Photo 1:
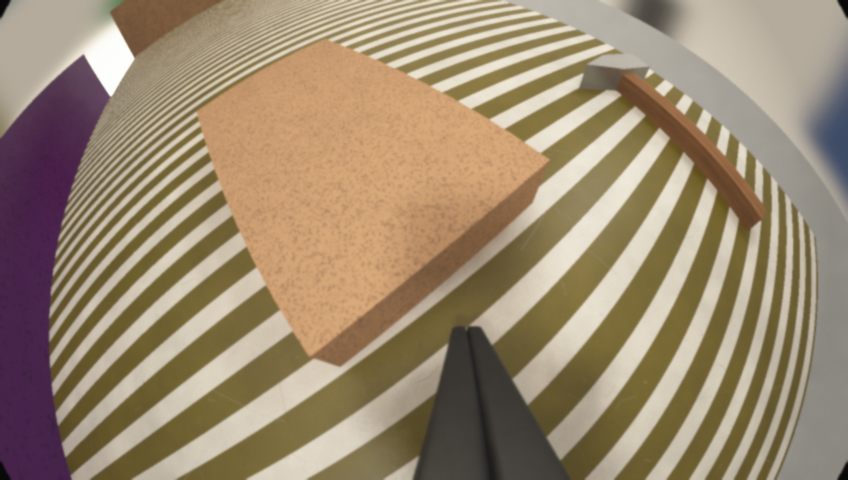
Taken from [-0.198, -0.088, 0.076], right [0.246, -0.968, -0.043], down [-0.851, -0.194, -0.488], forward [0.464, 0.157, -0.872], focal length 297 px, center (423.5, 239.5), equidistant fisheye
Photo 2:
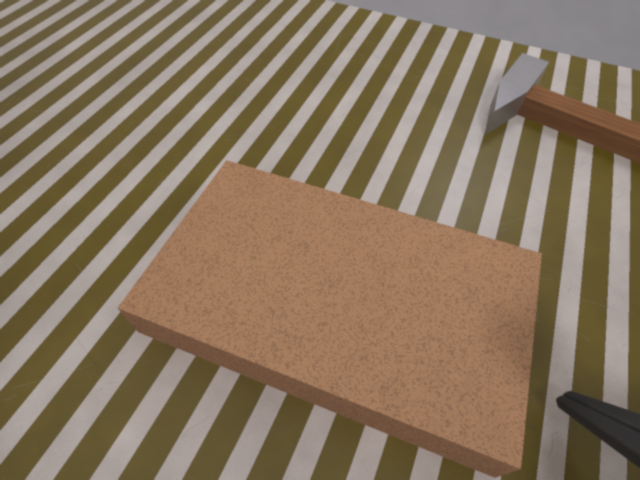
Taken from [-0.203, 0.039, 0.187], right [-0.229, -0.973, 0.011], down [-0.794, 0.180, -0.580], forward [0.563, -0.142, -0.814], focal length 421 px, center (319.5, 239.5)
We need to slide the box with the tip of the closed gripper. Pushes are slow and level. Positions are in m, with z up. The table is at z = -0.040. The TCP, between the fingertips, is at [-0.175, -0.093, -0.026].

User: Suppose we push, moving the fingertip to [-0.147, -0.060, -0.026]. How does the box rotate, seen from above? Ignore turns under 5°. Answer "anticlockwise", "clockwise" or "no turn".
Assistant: no turn
